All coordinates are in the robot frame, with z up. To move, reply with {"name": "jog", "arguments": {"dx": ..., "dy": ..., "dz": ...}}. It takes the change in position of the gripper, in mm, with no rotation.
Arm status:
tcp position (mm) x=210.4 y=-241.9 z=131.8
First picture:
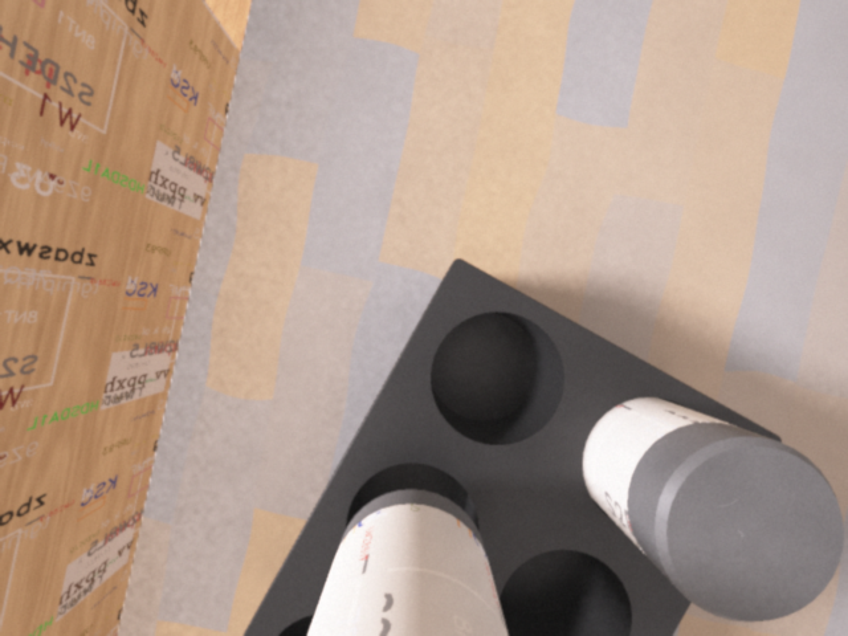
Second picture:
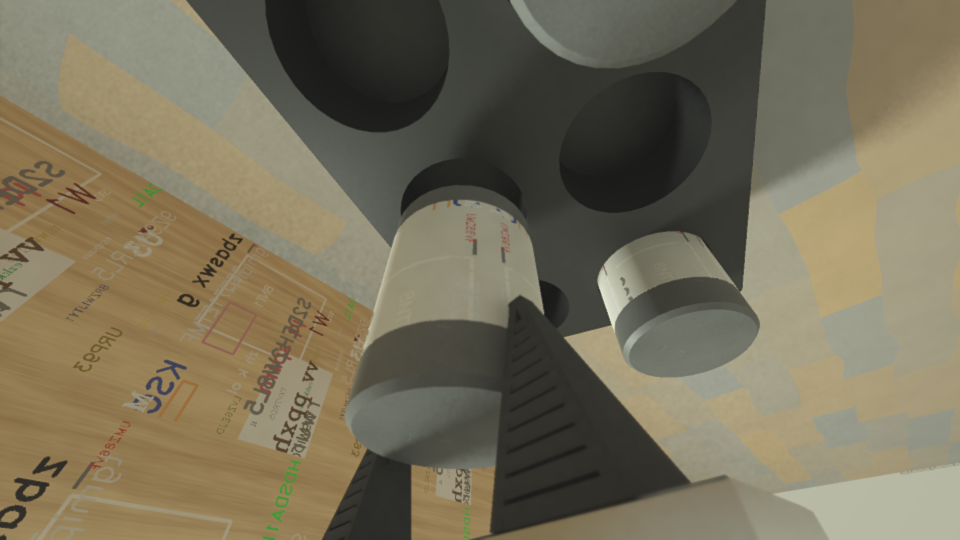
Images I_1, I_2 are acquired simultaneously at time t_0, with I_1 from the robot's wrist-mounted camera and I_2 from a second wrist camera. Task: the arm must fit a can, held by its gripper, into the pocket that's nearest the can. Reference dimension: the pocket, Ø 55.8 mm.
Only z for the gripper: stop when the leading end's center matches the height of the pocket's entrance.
{"name": "jog", "arguments": {"dx": 0.0, "dy": 0.0, "dz": -16.7}}
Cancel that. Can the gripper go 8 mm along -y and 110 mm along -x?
{"name": "jog", "arguments": {"dx": -110.0, "dy": -8.0, "dz": 0.0}}
